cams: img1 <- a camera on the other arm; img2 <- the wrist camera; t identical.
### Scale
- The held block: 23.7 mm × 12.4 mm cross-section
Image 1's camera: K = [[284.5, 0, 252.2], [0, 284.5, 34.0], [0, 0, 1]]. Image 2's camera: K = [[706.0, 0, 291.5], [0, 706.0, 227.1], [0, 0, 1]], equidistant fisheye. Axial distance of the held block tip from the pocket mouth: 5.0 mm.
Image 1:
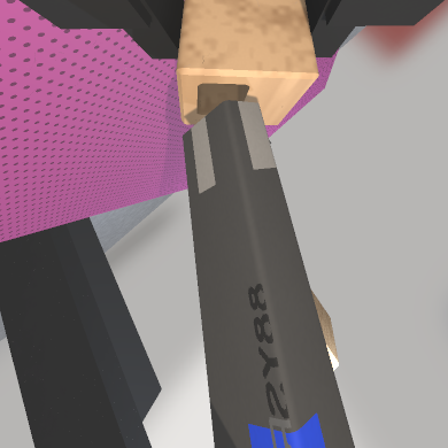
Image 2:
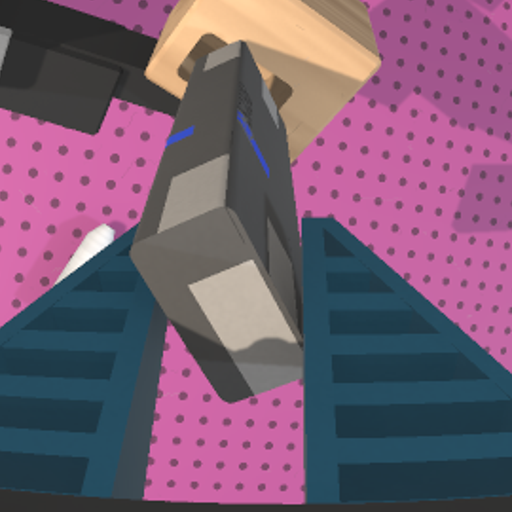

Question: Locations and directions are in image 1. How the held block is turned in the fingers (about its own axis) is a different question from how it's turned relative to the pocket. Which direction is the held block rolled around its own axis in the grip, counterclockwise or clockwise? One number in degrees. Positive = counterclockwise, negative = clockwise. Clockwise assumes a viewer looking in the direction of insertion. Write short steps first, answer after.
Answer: Across its tip, its midline runs from (200, 119) to (236, 121)
Square in the fingers, that would run from (207, 116) to (230, 124)
So it's rolled about 24° counterclockwise
Answer: 24

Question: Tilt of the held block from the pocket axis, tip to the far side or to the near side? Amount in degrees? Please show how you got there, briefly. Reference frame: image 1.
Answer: If it were straight, the held block would be seen about 73° from end-on
It's seen about 69° from end-on
Its tail end leans 73 - 69 = 4° to the near side, so its tip points to the far side
Answer: 4° to the far side

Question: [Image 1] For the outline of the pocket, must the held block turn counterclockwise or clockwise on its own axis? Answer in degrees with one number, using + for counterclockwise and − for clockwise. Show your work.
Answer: Across its tip, its midline runs from (200, 119) to (236, 121)
Matched to the pocket, that would run from (197, 124) to (240, 116)
So it's rolled about 29° clockwise
Answer: 29

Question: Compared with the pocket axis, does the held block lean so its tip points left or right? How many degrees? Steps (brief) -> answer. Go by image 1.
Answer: Tip at (219, 120)
50 mm back along its center line: (267, 379)
If it were straight, that would be at (214, 385)
The difference has a component of 52.7 px right
At about 5.38 px/mm, that's 52.7 / 5.38 = 9.8 mm
Its tail end leans asin(9.8 / 50) = 11° that way, so its tip points left
Answer: 11° left

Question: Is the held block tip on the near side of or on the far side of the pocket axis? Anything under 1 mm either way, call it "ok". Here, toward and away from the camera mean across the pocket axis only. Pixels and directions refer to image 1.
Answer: far side

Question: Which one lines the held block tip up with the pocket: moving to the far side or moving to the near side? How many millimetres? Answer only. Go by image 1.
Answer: 2.1 mm to the near side
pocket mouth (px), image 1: (220, 101)
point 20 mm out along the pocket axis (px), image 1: (219, 178)
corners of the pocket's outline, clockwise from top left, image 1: (197, 82), (250, 84), (238, 115), (196, 114)
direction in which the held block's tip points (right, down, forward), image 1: [-0.24, -0.78, 0.58]
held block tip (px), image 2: (241, 96)
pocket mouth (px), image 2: (235, 81)
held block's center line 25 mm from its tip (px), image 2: (238, 132)
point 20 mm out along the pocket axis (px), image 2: (228, 124)
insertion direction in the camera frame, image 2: [0.00, -0.62, 0.79]
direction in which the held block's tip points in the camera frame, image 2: [-0.05, -0.44, 0.90]
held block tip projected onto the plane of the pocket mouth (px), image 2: (242, 86)
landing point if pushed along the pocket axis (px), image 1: (220, 103)

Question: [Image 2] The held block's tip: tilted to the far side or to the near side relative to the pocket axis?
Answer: far side

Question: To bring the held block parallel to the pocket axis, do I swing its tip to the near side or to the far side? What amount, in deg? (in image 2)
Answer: 12° to the near side
